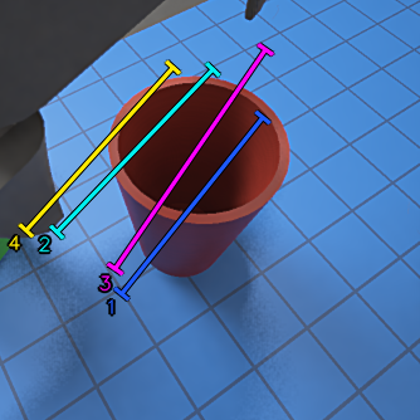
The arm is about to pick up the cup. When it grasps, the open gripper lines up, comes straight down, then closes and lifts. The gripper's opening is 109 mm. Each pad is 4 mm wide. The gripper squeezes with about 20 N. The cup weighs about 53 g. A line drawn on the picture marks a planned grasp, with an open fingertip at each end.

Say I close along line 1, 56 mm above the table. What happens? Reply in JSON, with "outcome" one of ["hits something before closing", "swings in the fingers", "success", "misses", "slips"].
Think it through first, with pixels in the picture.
Open fingertips: [121, 293] and [262, 117]
Way in: clear.
The fingers overlap it by 33 mm from their tips.
Width at the pads: 65 mm
Once gripped, the pads press on it about 10° from head-on.
Weight: about 53 g
Center of mass: [187, 201], 6 mm horizontally from the middle of where it's gripped
The pads can hold that.
Answer: {"outcome": "success"}
